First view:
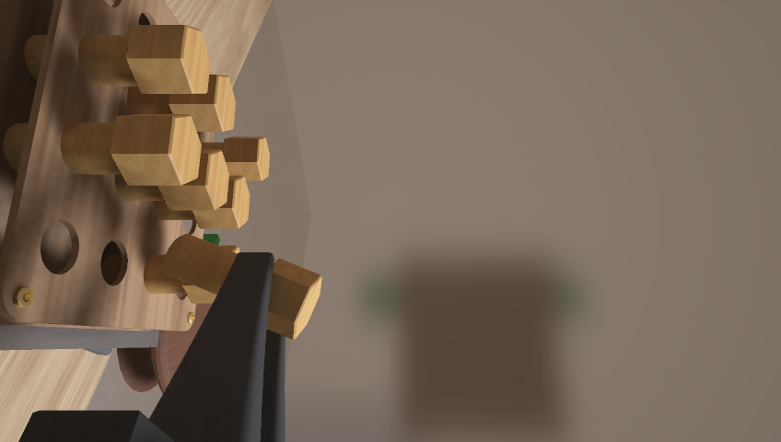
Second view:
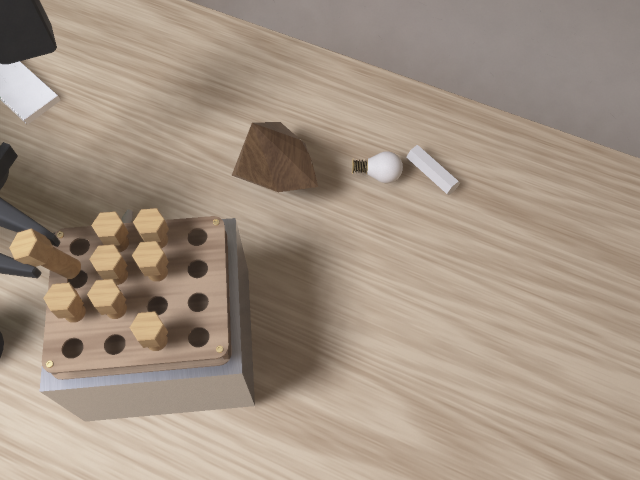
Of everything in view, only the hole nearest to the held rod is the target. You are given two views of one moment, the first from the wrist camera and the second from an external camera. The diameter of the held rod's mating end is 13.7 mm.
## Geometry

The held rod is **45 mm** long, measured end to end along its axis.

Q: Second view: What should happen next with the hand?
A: Swing the held rod's back end 21.6 degrees right, pivoting on its tip. Shift the held rod 3 mm left and 1 mm toward the top of the picture. Then push it straight in.
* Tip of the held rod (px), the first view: (176, 253)
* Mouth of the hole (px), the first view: (114, 262)
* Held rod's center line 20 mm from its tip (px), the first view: (234, 277)
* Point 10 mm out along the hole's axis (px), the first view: (147, 262)
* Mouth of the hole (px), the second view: (77, 278)
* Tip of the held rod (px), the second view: (73, 269)
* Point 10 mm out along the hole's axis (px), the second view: (72, 272)
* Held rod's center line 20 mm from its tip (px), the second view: (51, 258)
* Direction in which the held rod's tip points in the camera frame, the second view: [0.37, 0.38, 0.85]
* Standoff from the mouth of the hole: 18 mm
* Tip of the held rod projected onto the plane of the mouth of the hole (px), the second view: (81, 280)
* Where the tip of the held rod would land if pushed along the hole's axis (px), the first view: (118, 253)
